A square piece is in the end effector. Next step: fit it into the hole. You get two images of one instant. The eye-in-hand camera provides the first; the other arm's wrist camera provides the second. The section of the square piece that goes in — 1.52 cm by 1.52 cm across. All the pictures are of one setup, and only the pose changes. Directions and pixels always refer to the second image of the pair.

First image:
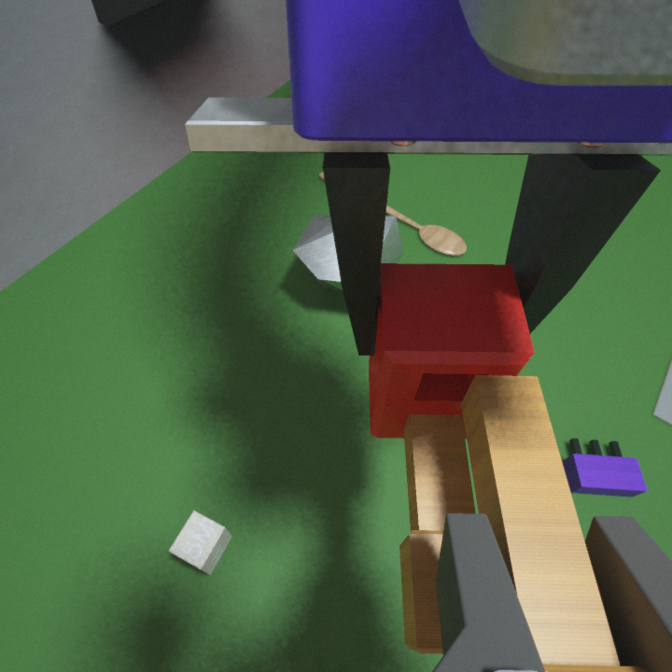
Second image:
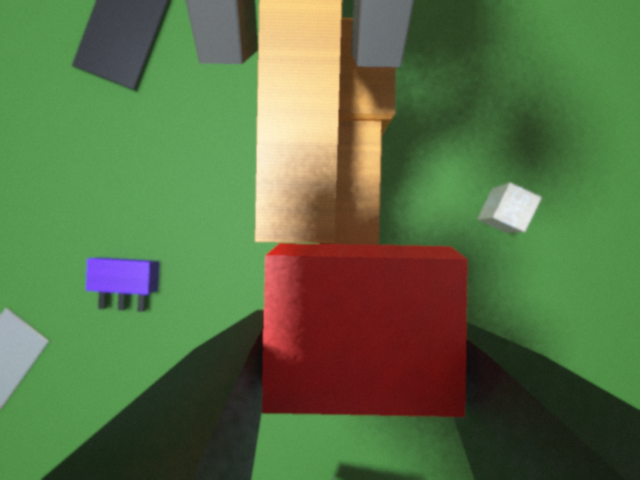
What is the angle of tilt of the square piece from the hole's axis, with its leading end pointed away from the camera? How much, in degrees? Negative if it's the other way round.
+4
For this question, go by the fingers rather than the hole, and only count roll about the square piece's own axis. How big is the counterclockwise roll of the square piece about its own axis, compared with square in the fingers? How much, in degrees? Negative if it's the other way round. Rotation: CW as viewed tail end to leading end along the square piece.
0

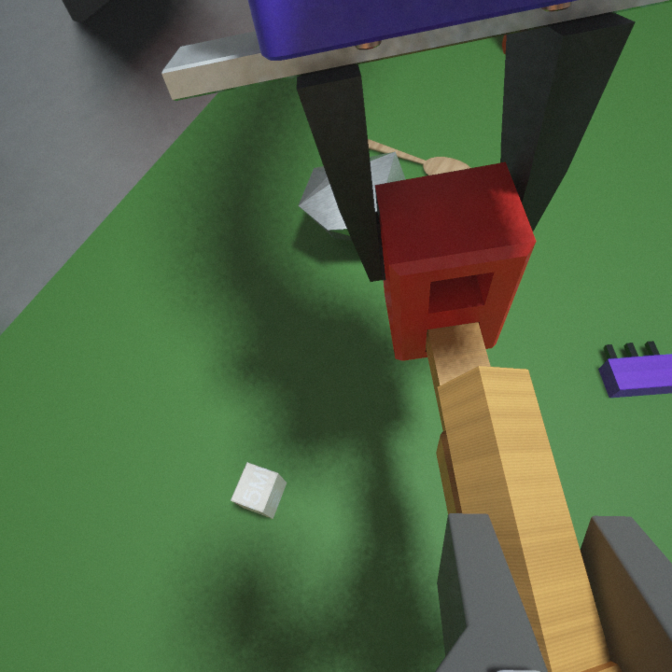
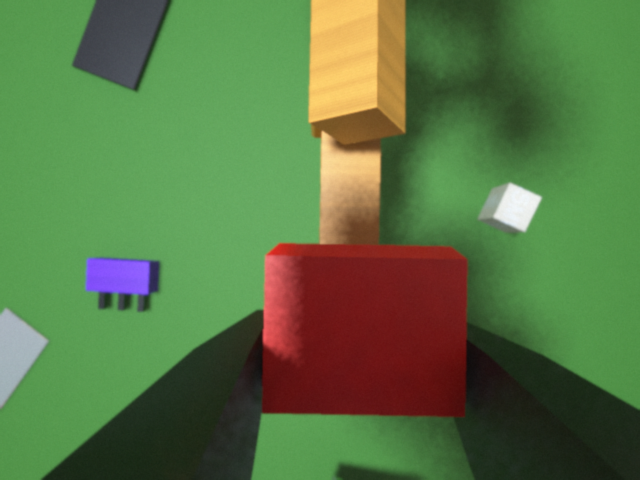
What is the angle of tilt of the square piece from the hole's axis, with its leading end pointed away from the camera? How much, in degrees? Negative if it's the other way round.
-5
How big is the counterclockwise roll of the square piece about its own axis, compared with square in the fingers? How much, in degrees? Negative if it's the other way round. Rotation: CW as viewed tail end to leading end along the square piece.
-24

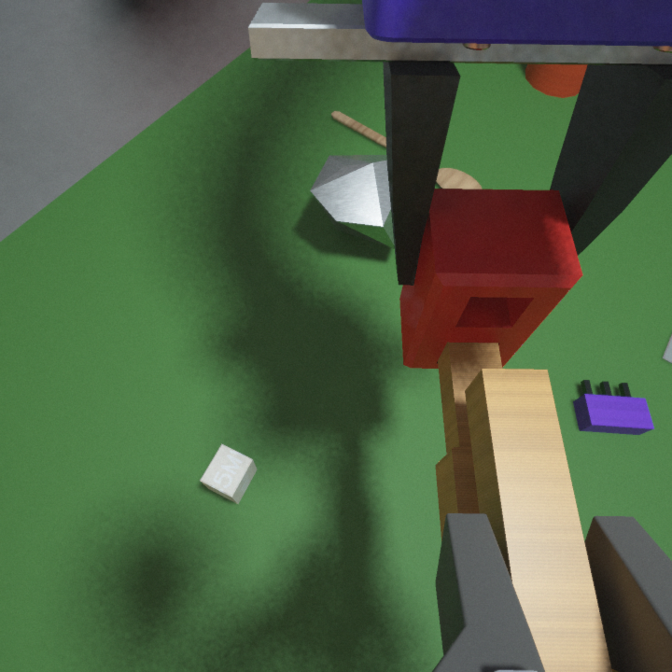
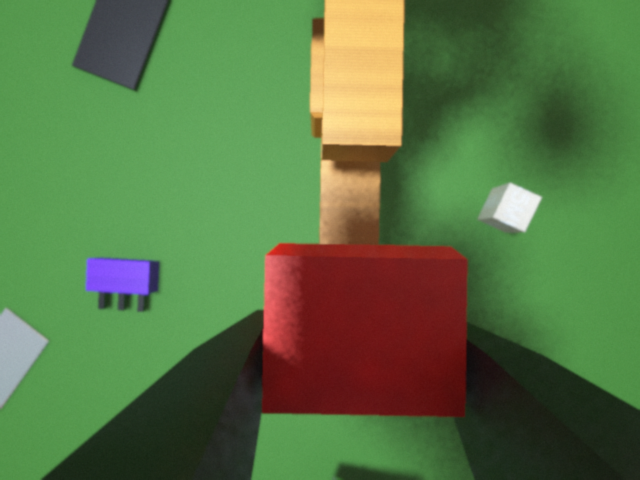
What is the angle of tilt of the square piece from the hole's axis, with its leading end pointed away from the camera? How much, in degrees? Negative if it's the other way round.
0
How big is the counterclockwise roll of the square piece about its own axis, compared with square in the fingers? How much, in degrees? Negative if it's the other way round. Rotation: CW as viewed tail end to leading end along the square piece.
0

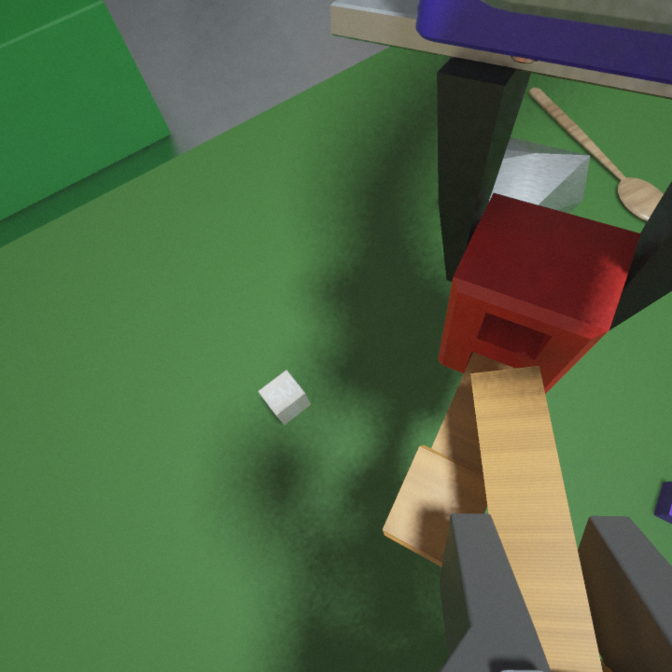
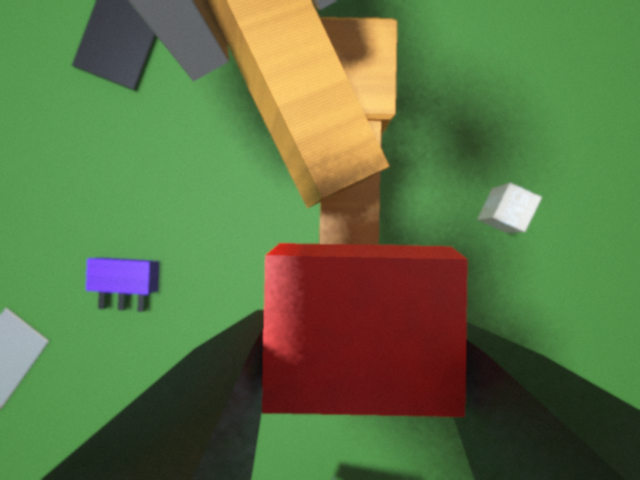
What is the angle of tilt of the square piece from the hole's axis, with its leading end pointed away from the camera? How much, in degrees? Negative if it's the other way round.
+6
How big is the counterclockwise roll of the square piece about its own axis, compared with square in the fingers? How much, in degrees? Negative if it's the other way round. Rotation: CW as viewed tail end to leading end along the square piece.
+21

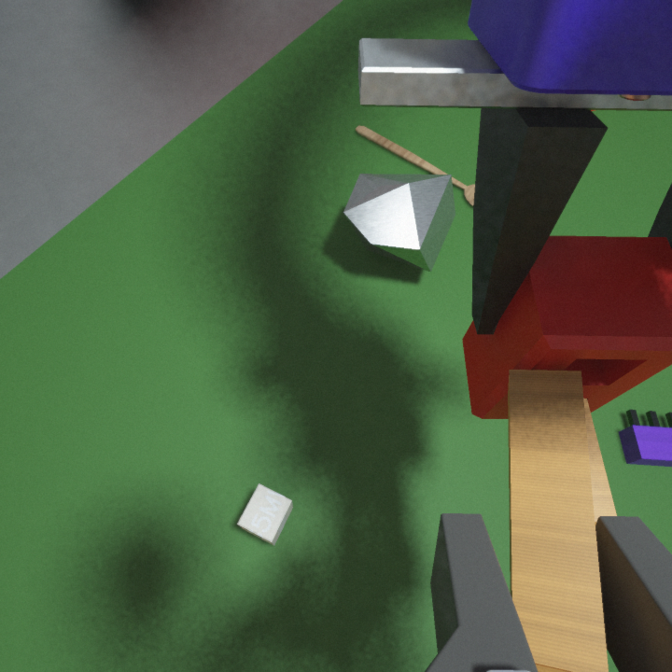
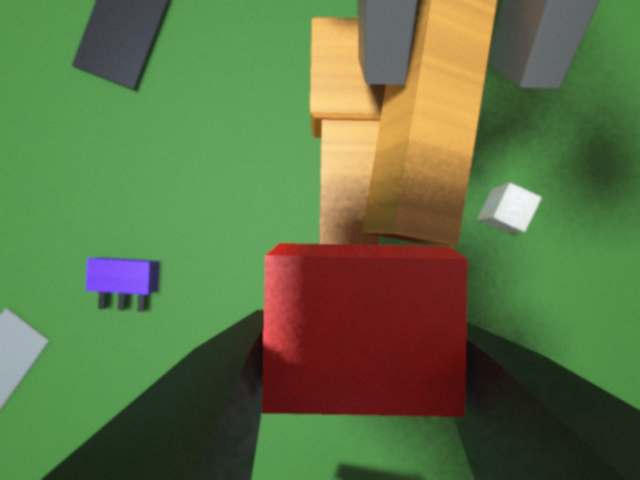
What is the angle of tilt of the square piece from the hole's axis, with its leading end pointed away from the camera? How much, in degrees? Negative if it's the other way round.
-2
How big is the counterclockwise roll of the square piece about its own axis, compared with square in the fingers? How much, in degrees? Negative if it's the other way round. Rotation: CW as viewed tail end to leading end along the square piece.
+18
